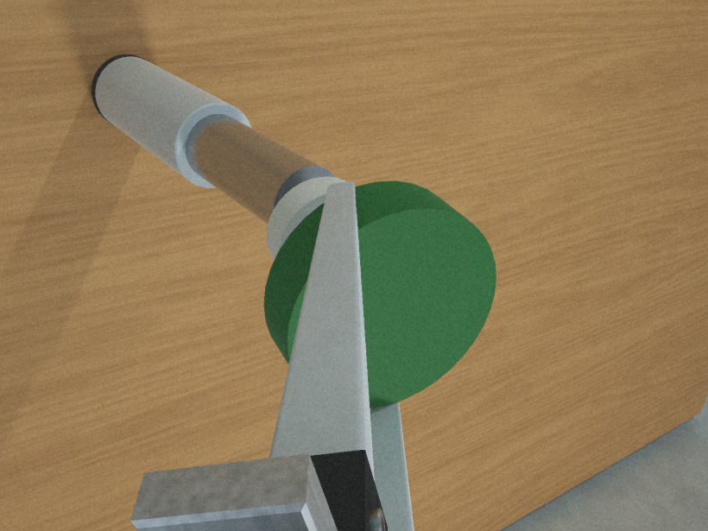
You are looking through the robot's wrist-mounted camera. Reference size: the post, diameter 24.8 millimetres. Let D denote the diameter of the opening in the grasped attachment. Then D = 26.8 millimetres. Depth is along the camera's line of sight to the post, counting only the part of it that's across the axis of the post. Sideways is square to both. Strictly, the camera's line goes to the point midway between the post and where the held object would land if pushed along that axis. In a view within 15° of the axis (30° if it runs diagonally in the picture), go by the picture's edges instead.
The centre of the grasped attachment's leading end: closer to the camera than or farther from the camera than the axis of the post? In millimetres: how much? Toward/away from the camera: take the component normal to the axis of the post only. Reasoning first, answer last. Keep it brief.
Leading end at (317, 227), post at (307, 204)
Gap along the axis ≈ 13.7 mm
Pushed straight on, it lands at (293, 211)
Its miss has a component of 7.9 px closer to the camera
Scale that way ≈ 2.52 px/mm
Offset = 7.9 / 2.52 = 3.1 mm
=> 3.1 mm closer

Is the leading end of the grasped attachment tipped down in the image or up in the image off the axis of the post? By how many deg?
9° up

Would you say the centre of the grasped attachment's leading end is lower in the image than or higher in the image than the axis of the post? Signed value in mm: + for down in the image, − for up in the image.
+4.2

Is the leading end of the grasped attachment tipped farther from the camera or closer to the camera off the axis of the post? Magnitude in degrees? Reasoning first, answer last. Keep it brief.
Leading end at (317, 227)
50 mm back along its center line: (396, 315)
If it were straight, that would be at (426, 298)
The difference has a component of 13.6 px closer to the camera
At about 2.57 px/mm, that's 13.6 / 2.57 = 5.3 mm
Its tail end leans asin(5.3 / 50) = 6° that way, so its leading end points farther from the camera
=> 6° farther

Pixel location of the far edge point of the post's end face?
(332, 220)

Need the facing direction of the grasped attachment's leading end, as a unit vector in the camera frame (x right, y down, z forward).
[-0.42, -0.52, 0.74]

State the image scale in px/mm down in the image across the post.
3.2

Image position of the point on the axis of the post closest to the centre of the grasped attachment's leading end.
(331, 219)
